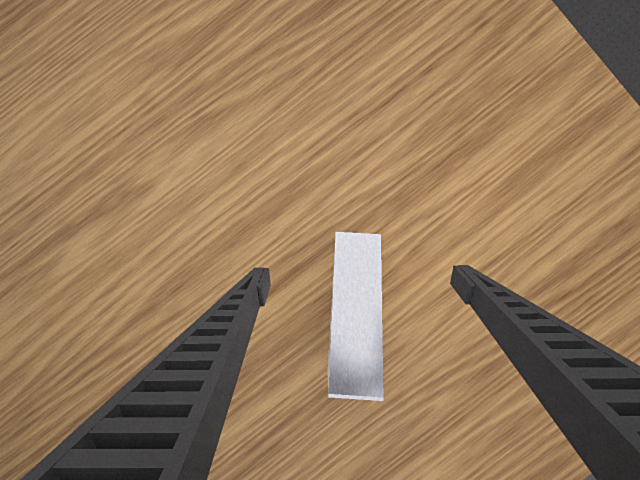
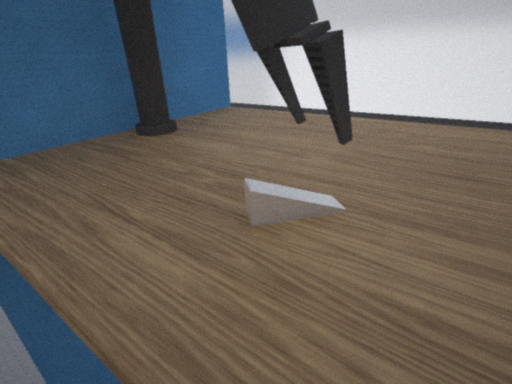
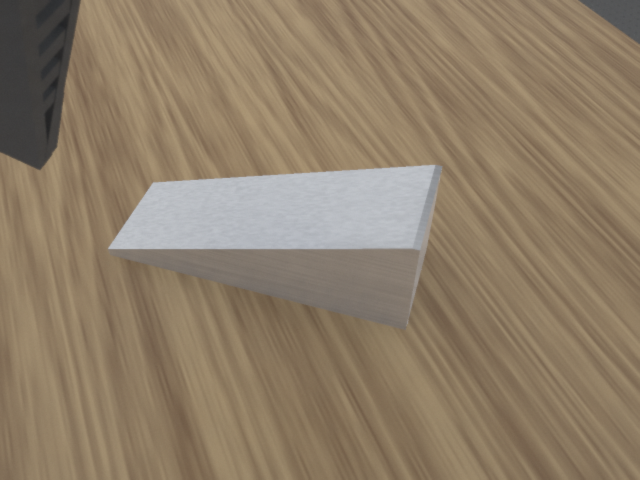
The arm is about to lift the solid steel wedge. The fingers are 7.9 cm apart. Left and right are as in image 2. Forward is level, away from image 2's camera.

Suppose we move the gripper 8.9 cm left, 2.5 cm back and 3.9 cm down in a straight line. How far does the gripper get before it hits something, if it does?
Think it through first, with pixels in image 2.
Path of the gripper's tip: (320, 130) to (230, 180)
Height above the table: 8.1 cm to 4.3 cm
Nothing is in the way.
Answer: All the way
